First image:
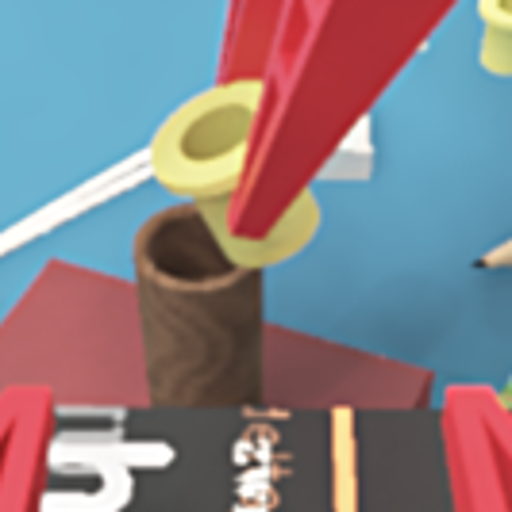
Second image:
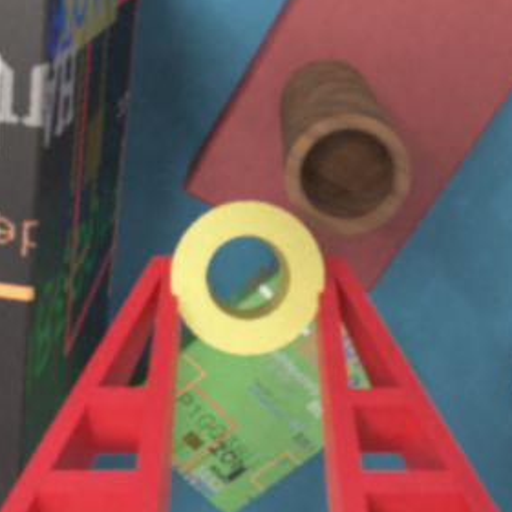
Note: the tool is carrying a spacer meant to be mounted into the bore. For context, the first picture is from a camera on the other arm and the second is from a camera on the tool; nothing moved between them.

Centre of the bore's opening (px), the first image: (197, 244)
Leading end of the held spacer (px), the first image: (271, 228)
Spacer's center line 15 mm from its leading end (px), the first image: (226, 148)
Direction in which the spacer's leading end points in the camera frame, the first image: [0.39, 0.62, 0.68]
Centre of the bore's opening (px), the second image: (347, 176)
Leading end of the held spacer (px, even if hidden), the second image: (243, 272)
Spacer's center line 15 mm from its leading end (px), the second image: (247, 276)
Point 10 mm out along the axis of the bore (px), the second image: (353, 197)
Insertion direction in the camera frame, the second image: [0.02, -0.35, 0.94]
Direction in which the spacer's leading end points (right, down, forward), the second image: [-0.03, 0.02, 1.00]
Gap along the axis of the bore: 17.0 mm
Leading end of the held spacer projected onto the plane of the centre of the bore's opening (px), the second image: (246, 229)
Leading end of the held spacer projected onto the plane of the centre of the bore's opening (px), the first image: (271, 314)

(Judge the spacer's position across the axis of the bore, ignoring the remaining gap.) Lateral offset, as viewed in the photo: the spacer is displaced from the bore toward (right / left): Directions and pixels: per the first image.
Right

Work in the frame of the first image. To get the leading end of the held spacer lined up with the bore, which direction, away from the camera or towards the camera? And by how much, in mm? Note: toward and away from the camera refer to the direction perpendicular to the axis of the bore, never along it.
Away, 15.2 mm

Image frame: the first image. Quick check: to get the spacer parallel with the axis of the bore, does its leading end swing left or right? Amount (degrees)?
Left, 22.1°

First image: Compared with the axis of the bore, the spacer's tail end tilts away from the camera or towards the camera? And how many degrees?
Away, 0.9°

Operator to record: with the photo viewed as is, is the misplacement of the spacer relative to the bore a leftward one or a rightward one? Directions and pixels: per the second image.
Leftward
